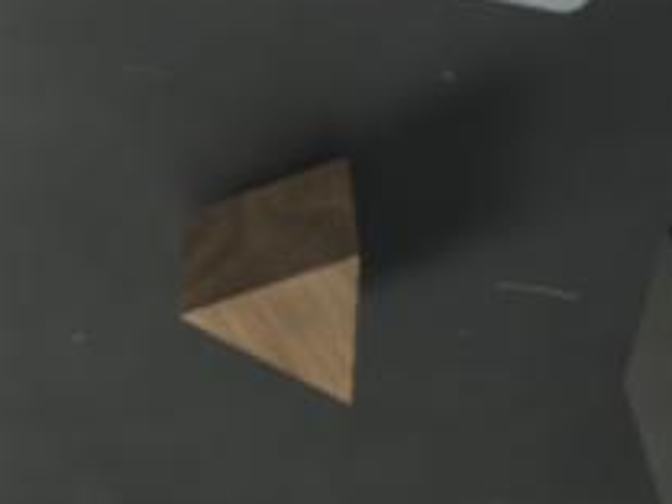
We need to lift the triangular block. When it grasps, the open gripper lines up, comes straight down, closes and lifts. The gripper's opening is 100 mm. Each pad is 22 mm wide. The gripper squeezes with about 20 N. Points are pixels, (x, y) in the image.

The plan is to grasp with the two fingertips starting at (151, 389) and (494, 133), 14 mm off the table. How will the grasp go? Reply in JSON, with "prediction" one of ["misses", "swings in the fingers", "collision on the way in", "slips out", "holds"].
{"prediction": "holds"}
